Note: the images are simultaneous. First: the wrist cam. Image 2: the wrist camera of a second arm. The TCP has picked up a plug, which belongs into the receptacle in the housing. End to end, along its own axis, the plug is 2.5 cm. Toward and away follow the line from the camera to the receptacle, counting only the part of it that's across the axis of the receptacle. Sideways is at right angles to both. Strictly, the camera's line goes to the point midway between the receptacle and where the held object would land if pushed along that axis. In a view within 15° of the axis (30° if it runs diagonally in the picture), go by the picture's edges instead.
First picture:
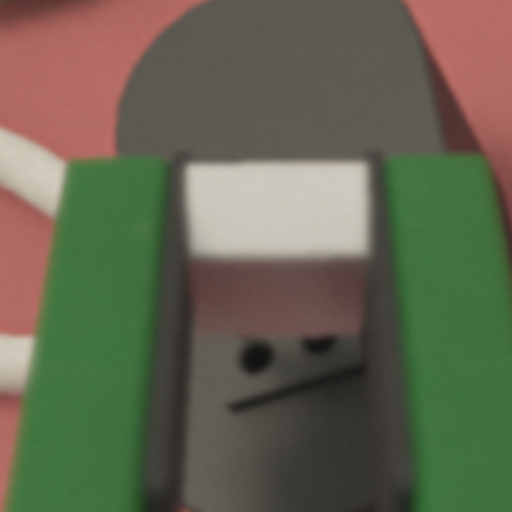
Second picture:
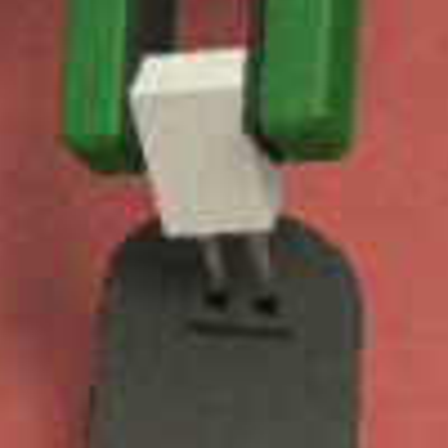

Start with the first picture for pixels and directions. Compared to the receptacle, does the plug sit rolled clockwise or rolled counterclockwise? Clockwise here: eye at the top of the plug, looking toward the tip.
Clockwise
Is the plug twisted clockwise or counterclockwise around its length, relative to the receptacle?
Clockwise
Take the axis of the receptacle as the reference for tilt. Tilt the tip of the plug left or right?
Right
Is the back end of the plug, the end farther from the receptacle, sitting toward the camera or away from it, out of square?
Toward the camera
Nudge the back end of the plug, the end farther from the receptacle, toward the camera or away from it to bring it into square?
Away from it
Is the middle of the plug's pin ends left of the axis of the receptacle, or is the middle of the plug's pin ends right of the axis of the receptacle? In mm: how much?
Right, 0.5 mm
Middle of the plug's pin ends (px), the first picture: [279, 326]
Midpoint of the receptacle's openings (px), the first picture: [286, 346]
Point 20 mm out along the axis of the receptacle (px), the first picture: [181, 216]
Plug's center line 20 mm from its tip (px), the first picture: [278, 235]
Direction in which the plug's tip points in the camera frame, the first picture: [-0.02, 0.38, 0.92]
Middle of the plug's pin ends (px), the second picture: [240, 277]
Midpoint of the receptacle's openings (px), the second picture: [242, 301]
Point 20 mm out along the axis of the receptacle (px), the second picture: [267, 173]
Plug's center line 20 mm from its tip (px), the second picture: [201, 113]
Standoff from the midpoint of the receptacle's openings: 3.5 mm
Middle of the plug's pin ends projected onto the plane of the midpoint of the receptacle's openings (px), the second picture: [235, 298]
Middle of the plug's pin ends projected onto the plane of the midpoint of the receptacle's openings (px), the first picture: [295, 347]
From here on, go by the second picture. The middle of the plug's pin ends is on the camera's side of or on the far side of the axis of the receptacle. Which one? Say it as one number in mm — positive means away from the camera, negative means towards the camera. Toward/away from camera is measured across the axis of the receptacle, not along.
+0.2
